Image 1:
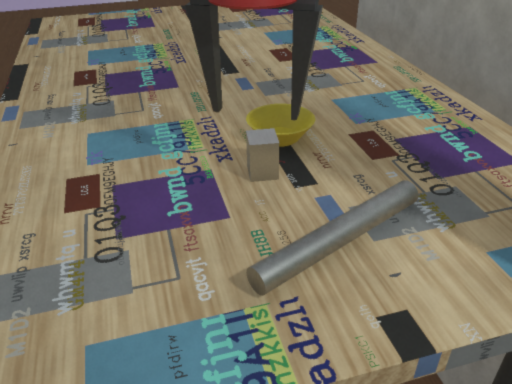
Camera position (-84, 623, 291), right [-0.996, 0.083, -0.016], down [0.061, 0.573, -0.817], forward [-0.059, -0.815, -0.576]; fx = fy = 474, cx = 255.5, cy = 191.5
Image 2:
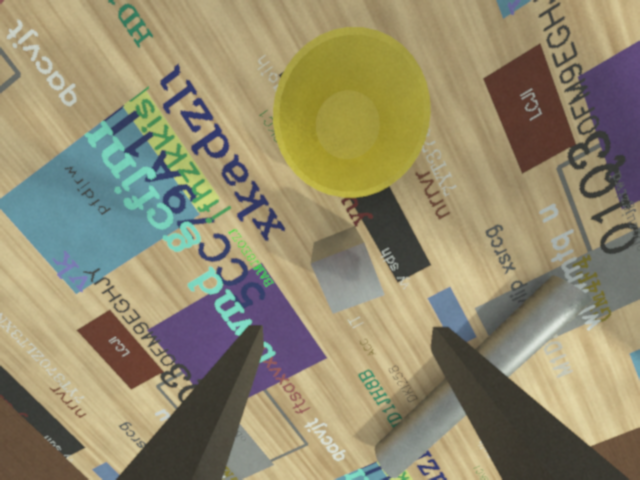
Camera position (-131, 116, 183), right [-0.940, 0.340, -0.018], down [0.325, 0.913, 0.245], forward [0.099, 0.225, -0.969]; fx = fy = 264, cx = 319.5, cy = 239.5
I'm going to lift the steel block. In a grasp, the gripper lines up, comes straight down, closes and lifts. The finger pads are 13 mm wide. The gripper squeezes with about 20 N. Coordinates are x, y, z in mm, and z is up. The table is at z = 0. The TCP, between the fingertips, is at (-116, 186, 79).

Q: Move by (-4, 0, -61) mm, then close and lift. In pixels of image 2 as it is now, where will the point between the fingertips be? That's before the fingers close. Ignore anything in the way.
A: (344, 279)

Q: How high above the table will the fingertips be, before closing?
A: 18 mm

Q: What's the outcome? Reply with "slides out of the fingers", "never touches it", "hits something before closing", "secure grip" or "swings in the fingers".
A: secure grip

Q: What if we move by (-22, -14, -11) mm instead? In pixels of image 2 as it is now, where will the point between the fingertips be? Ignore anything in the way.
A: (380, 284)

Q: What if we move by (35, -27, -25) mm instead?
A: (264, 286)
